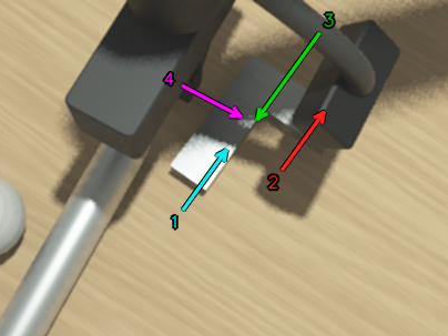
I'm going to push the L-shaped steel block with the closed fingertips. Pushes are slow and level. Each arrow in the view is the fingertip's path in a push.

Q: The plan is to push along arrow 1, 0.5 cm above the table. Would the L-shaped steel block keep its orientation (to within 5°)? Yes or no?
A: Yes
